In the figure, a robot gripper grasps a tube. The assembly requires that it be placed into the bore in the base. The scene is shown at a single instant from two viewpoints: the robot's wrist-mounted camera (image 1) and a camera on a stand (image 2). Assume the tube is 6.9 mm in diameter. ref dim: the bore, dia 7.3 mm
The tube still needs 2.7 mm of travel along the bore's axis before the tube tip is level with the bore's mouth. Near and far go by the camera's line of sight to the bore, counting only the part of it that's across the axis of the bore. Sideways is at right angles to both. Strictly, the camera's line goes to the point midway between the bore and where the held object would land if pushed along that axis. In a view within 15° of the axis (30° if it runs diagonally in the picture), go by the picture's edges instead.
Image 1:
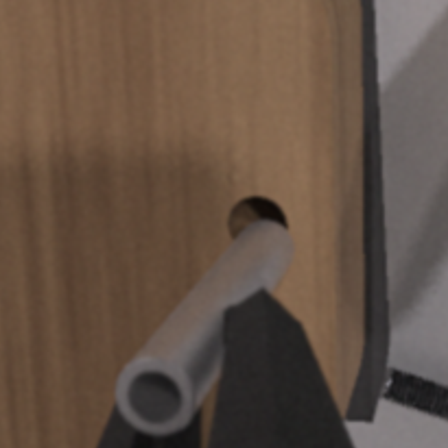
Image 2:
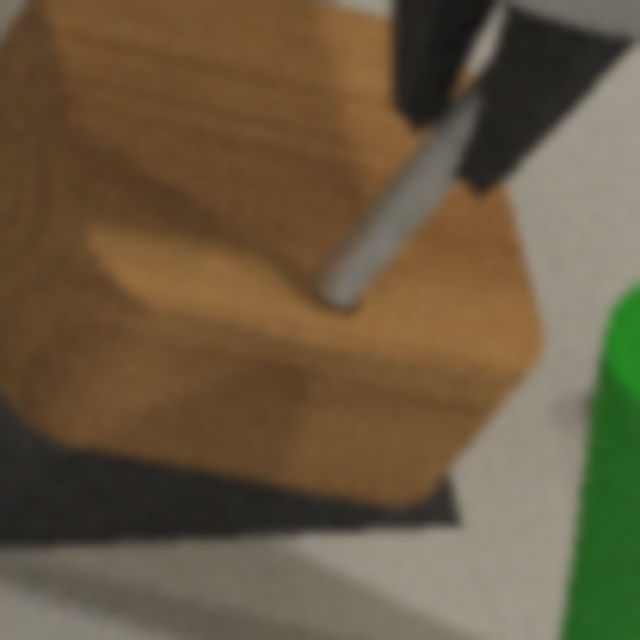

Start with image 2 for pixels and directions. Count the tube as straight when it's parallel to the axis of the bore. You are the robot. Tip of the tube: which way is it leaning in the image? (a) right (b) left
b
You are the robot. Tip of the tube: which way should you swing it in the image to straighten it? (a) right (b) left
a
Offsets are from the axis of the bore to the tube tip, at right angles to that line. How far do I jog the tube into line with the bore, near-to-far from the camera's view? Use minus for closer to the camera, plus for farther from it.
+2.4 mm
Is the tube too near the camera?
Yes
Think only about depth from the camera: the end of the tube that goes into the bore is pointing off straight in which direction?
Toward the camera
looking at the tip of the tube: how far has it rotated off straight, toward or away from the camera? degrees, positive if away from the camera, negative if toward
-2°
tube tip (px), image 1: (265, 248)
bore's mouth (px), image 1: (257, 225)
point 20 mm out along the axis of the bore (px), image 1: (221, 278)
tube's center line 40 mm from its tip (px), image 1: (177, 367)
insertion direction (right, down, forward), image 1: [0.22, -0.28, 0.93]
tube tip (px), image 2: (335, 286)
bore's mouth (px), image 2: (337, 293)
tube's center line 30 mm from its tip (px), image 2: (451, 145)
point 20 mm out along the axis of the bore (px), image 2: (408, 201)
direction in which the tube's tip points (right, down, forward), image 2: [-0.42, 0.64, 0.64]
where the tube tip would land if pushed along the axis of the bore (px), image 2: (326, 299)
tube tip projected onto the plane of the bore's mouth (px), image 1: (269, 242)
